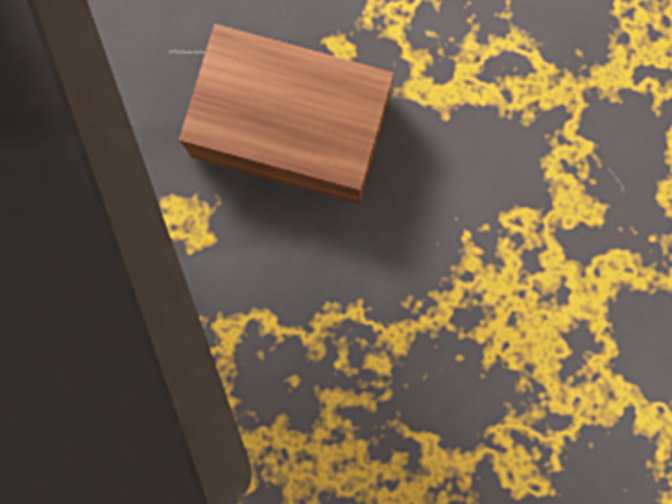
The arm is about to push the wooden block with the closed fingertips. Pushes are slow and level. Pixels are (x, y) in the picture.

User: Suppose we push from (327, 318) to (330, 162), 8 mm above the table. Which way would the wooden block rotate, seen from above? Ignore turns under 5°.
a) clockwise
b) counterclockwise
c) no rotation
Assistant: b
